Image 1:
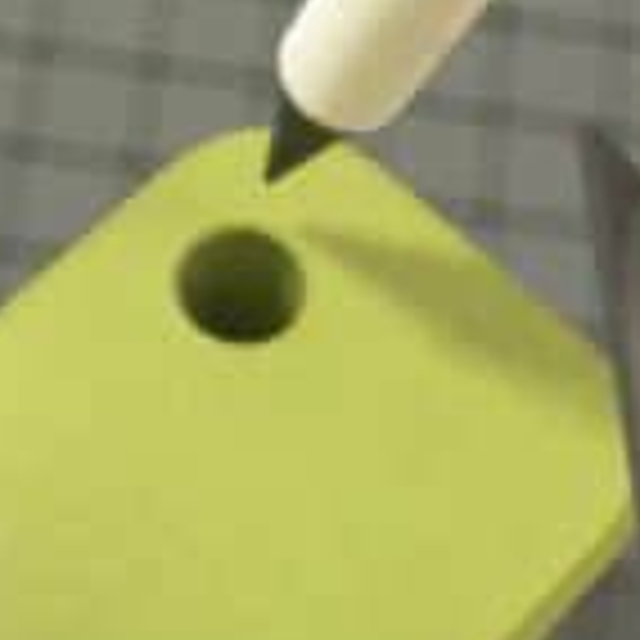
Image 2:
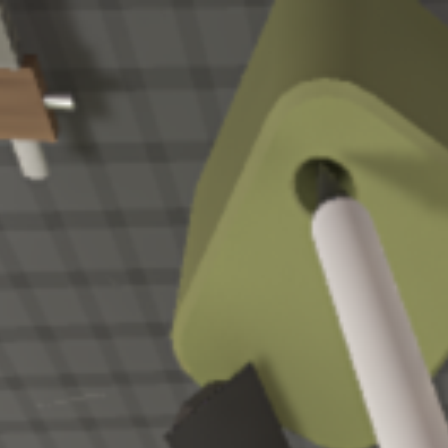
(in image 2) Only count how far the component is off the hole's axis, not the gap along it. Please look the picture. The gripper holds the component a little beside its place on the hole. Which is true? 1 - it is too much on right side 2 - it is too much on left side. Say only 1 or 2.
2

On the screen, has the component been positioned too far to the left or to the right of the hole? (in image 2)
It has been positioned too far to the left.

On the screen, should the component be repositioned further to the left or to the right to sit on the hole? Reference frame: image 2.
It should be repositioned further to the right.

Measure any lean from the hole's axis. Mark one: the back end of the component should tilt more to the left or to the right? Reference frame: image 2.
left

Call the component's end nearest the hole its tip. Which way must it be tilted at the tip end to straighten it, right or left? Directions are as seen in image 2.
right

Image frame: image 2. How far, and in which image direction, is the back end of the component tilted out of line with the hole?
13° to the right

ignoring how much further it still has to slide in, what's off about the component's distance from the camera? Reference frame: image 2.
it's too close
